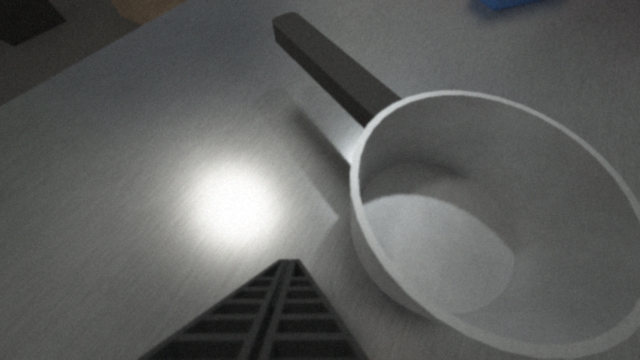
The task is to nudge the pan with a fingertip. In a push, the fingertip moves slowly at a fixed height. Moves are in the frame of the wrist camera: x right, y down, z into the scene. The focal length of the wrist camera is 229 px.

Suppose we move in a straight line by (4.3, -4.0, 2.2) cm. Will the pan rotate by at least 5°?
Yes
